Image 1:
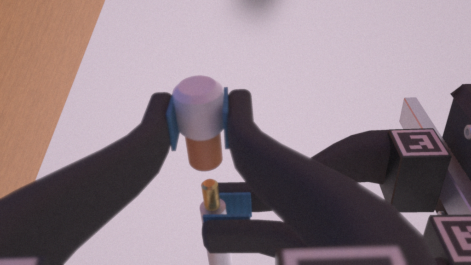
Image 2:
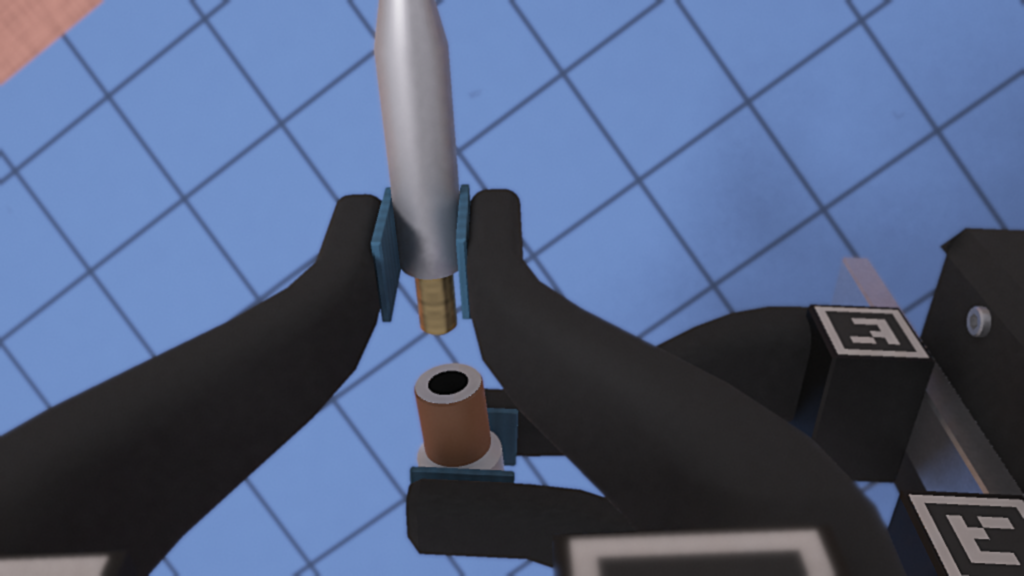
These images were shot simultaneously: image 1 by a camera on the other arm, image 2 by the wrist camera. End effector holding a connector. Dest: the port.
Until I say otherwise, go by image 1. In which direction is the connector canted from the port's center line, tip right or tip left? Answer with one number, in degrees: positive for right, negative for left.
-1
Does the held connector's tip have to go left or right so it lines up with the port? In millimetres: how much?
0 mm
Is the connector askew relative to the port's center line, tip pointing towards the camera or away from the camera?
Away
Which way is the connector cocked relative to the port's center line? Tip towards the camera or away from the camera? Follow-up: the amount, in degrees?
Away, 3°
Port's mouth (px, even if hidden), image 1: [205, 160]
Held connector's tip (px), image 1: [209, 182]
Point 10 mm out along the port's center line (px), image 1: [208, 182]
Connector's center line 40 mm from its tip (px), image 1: [220, 260]
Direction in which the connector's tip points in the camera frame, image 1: [-0.07, -0.82, -0.57]
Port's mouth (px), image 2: [448, 382]
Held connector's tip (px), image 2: [439, 328]
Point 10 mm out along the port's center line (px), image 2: [439, 327]
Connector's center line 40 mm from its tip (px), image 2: [411, 53]
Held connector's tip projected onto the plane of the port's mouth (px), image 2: [447, 383]
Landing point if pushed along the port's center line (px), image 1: [206, 160]
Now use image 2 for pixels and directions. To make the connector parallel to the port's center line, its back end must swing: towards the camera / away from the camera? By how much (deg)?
Away, 2°
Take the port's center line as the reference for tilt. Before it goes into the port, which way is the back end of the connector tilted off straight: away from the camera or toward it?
The back end is tilted 2° toward the camera.
